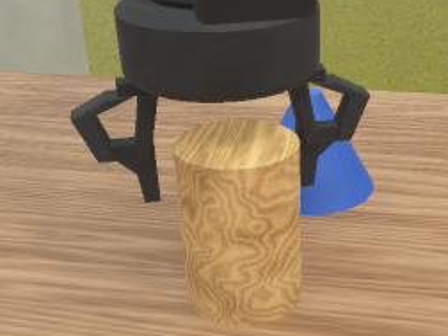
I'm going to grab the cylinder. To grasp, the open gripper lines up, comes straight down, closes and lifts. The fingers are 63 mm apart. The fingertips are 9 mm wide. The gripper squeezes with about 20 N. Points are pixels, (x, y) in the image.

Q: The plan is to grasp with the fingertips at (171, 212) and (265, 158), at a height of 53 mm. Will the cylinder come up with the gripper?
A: Yes
